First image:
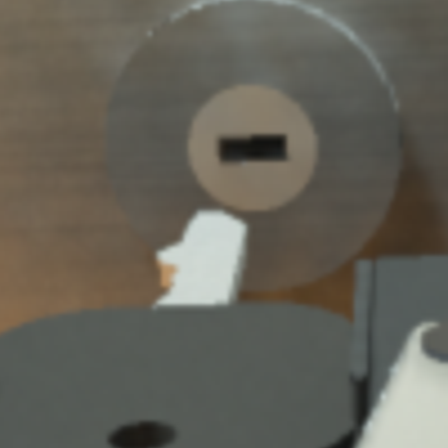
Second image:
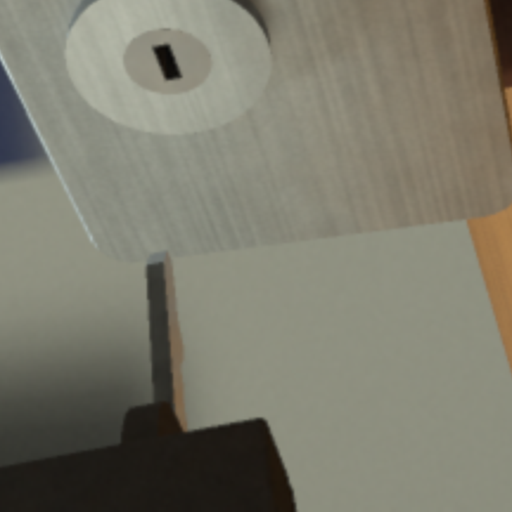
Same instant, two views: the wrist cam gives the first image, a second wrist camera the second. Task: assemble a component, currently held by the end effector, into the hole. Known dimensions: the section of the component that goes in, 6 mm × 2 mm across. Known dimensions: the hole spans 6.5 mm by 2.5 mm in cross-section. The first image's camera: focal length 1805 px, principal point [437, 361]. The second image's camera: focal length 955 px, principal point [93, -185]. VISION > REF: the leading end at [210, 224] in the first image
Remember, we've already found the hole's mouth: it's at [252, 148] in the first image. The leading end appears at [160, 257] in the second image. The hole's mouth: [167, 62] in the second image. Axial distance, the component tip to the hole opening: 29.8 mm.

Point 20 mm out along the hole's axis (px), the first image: [227, 196]
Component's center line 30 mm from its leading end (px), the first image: [165, 385]
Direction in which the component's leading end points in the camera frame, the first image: [-0.02, -0.41, 0.91]
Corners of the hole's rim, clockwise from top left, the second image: [151, 46], [169, 42], [182, 77], [165, 80]
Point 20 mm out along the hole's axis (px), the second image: [162, 182]
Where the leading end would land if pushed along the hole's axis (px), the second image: [167, 62]
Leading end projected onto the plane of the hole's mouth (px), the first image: [251, 149]

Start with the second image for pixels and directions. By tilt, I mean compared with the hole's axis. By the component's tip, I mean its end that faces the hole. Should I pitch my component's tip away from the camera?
No.

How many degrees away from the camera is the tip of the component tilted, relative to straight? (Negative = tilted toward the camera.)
3°

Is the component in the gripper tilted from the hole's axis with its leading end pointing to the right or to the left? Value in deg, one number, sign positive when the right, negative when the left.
-5
